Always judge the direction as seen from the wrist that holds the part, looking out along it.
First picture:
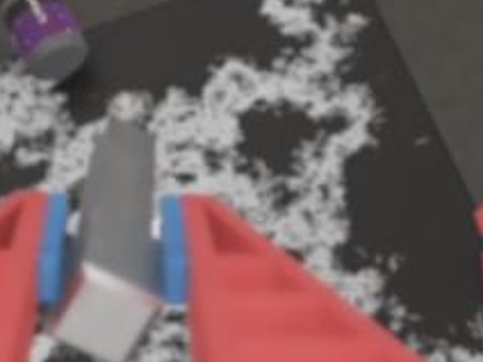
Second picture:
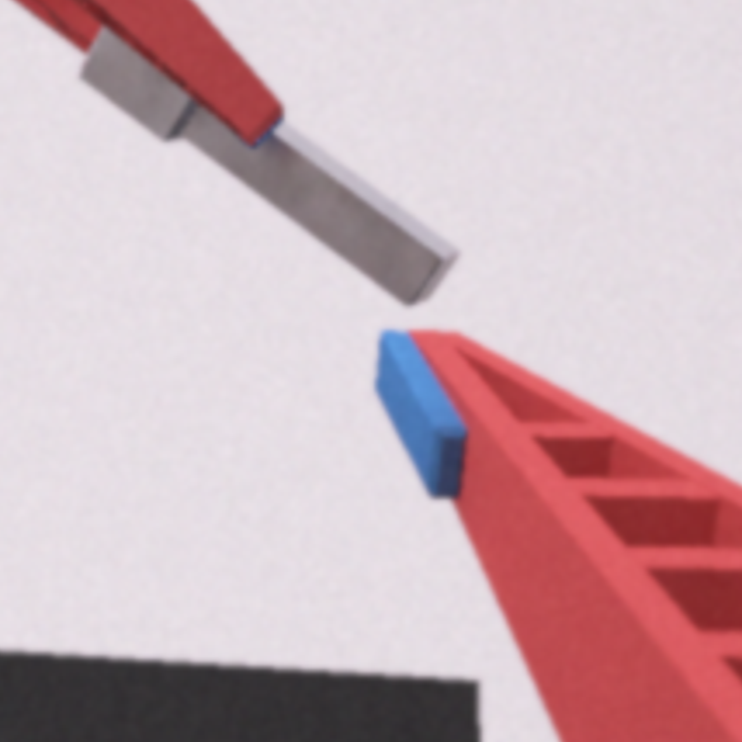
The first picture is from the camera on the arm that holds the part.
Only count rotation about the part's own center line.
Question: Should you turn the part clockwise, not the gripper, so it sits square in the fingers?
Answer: no
